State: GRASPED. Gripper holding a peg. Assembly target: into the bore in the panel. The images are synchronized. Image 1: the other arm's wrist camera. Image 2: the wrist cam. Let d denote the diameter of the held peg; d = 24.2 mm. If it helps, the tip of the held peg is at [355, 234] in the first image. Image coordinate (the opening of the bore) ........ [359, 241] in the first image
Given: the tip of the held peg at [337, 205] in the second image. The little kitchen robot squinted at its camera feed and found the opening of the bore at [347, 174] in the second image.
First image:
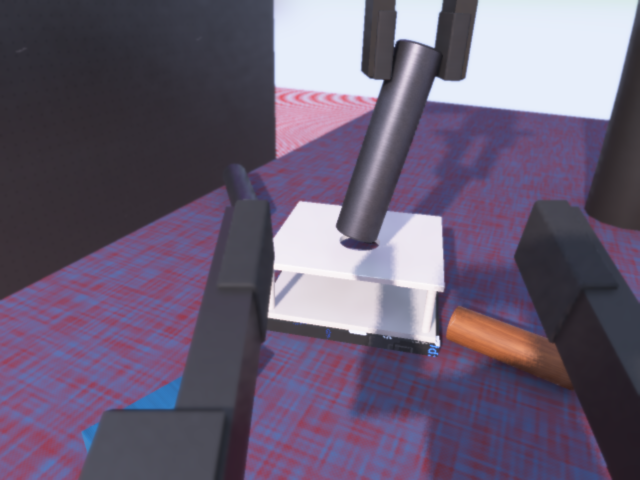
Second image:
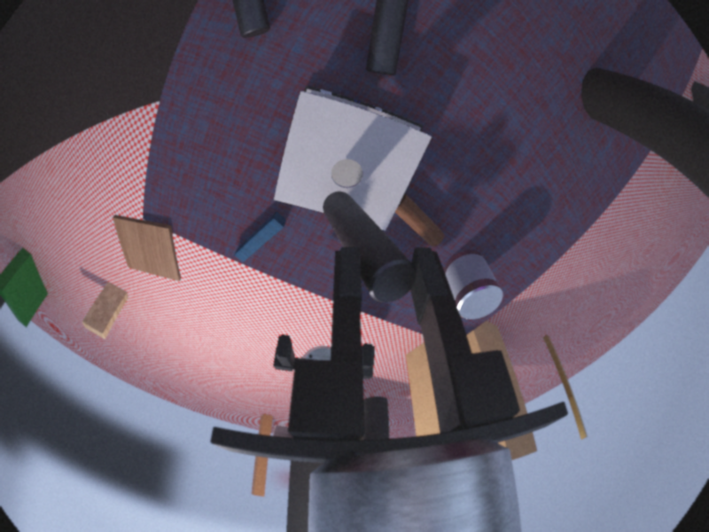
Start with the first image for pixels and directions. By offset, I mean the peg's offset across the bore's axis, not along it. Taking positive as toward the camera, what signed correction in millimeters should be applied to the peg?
-21.5 mm
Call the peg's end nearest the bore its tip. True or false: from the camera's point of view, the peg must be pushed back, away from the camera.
True
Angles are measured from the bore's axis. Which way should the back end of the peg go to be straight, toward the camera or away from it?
Toward the camera, by 10°.
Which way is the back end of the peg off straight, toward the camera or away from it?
Away from the camera, by 10°.
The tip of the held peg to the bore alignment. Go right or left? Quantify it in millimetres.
right, 2.7 mm
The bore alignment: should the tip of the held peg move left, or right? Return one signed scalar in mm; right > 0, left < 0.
2.7
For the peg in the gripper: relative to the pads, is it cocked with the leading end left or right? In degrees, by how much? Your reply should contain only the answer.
left, 16°
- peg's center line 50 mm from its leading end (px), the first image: [385, 147]
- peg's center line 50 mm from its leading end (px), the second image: [358, 233]
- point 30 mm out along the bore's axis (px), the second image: [347, 189]
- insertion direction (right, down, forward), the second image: [0.00, -0.67, 0.75]
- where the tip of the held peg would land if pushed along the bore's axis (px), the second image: [338, 197]
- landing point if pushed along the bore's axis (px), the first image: [353, 257]
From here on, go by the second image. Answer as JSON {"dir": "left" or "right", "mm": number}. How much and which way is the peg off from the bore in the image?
{"dir": "left", "mm": 6.5}
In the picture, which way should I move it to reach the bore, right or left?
right
